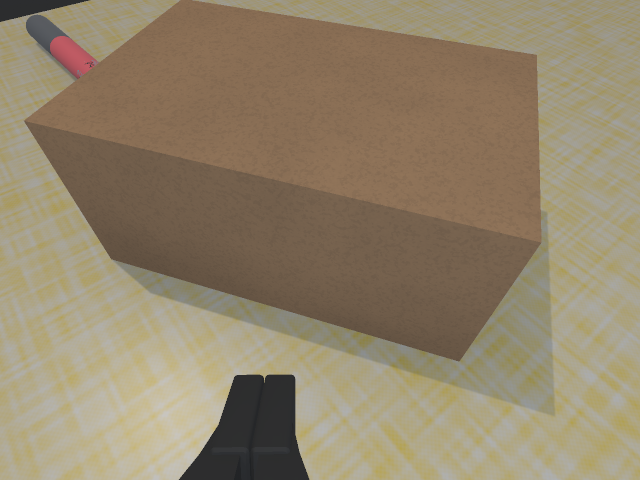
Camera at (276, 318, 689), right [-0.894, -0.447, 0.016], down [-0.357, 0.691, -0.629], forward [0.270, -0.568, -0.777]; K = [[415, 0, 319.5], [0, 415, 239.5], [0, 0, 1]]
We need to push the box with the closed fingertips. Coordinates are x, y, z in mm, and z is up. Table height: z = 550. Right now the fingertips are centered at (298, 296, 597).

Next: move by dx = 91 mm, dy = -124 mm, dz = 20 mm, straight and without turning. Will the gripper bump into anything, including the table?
Yes.

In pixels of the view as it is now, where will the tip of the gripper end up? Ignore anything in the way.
(229, 7)

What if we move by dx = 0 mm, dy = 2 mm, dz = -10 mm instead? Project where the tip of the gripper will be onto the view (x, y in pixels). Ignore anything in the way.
(265, 424)
